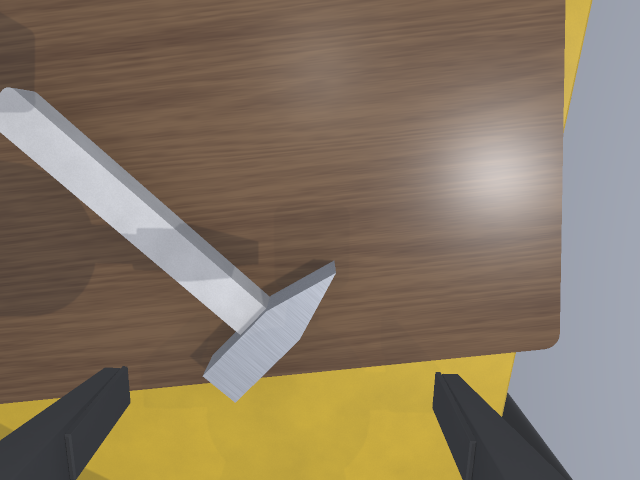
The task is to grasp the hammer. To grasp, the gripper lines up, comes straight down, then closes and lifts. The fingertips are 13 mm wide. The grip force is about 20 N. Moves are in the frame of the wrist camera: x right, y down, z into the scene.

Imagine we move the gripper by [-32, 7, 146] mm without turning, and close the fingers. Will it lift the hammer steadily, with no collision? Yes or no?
Yes

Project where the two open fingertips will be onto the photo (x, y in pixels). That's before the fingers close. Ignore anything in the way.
[176, 321] and [327, 324]

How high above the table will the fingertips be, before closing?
13 mm

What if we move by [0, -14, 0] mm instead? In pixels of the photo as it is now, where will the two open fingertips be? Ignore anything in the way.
[129, 342] and [433, 348]

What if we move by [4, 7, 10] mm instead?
[153, 395] and [438, 400]
